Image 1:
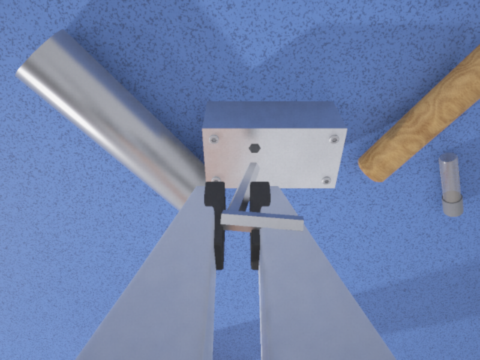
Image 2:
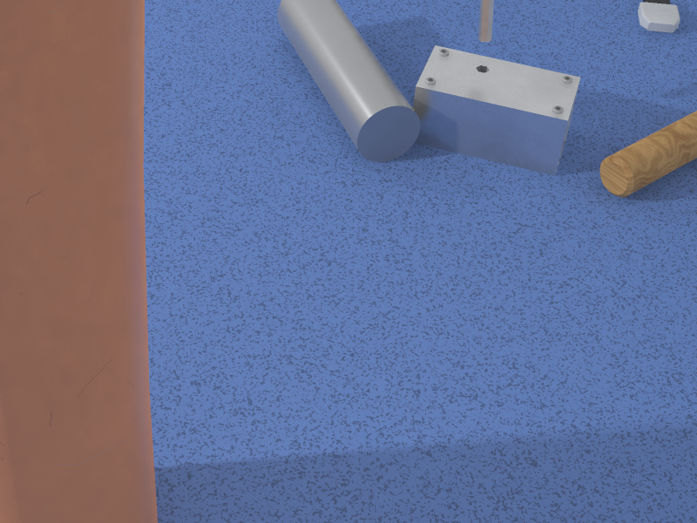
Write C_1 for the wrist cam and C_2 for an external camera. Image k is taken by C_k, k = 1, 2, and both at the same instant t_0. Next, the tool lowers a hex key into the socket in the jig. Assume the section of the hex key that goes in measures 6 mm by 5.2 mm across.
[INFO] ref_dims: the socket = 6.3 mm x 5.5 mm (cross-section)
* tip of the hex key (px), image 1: [253, 167]
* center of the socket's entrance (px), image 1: [254, 148]
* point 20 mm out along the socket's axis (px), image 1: [256, 171]
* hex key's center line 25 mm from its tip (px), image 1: [246, 184]
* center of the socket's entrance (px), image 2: [482, 69]
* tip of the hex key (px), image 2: [484, 40]
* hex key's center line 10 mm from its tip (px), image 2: [486, 18]
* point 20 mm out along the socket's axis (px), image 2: [488, 31]
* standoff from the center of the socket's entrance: 15.5 mm
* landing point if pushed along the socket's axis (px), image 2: [480, 69]
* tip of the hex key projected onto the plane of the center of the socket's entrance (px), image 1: [252, 149]
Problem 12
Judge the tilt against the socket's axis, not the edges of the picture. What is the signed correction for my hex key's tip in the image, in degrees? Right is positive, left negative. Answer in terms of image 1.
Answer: -7°
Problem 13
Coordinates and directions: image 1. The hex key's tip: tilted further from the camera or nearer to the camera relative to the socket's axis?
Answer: further
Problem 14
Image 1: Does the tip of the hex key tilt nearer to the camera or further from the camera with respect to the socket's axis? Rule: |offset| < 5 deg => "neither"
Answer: further
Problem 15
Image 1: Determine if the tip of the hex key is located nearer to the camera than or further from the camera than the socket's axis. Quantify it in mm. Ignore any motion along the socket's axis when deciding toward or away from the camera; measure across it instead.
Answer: 0.9 mm further
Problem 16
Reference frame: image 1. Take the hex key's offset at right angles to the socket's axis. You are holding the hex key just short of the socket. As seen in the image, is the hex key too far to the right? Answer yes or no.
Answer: No
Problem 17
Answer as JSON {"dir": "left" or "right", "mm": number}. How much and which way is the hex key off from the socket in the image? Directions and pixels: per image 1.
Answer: {"dir": "left", "mm": 1.1}
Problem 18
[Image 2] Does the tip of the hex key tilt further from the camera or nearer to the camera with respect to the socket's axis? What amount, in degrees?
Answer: 20 deg nearer
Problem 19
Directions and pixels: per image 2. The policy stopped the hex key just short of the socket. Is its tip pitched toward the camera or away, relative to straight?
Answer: Its tip is pitched toward the camera.
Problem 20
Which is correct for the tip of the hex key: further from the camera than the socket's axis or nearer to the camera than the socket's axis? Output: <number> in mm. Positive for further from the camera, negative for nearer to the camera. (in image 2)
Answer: -0.8
